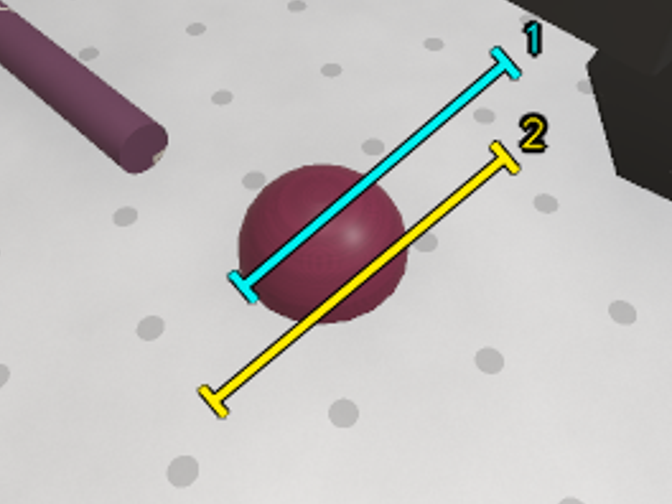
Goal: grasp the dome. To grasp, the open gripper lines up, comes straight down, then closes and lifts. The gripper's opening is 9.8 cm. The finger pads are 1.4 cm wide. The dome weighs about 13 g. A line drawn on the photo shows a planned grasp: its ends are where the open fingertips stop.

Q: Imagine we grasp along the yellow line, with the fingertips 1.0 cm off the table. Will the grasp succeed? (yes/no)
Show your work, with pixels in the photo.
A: Open fingertips: [213, 401] and [504, 157]
Way in: clear.
The fingers overlap it by 0.9 cm from their tips.
They meet a corner or a slope.
That's too steep for friction to hold.
Answer: no
